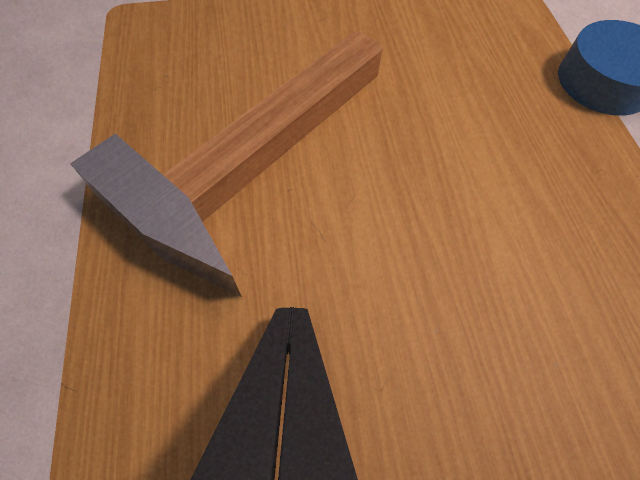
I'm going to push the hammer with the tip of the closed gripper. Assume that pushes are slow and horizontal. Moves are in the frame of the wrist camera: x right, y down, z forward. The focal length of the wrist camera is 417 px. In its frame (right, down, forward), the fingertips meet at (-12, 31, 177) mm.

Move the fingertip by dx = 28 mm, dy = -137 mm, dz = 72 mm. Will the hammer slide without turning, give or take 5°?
No

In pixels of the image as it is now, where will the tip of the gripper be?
(347, 62)

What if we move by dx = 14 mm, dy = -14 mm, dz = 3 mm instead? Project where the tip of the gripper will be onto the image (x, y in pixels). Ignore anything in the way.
(324, 279)
